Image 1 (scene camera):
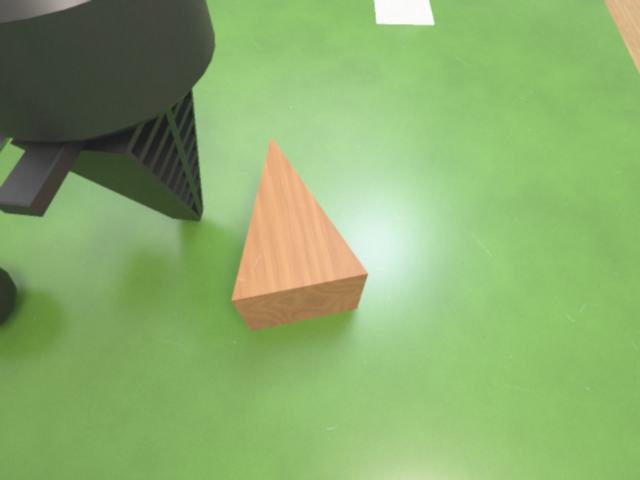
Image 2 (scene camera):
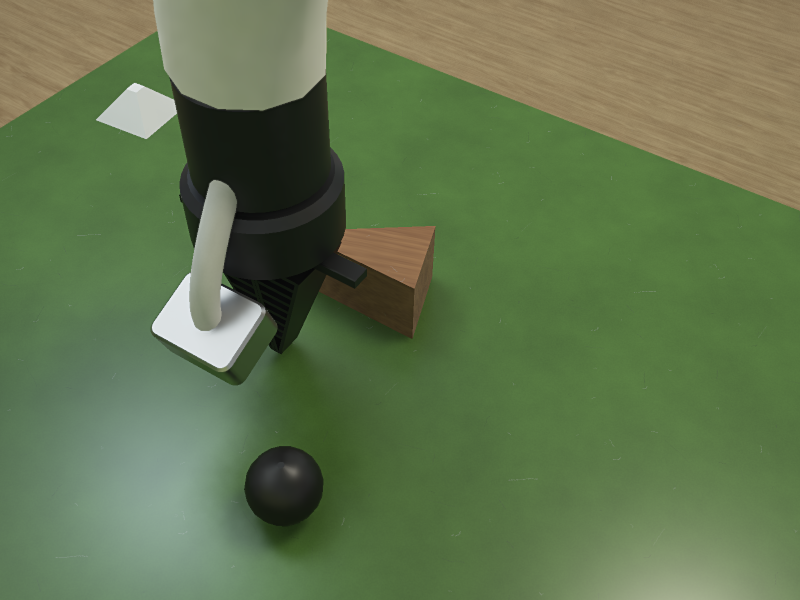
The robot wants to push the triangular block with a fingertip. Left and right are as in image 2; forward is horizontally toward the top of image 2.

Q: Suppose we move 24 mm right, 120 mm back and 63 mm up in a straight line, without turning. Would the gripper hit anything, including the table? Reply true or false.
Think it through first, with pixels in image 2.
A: Path of the gripper's tip: (284, 342) to (302, 466)
Height above the table: 5 mm to 67 mm
Nothing is in the way.
Answer: false
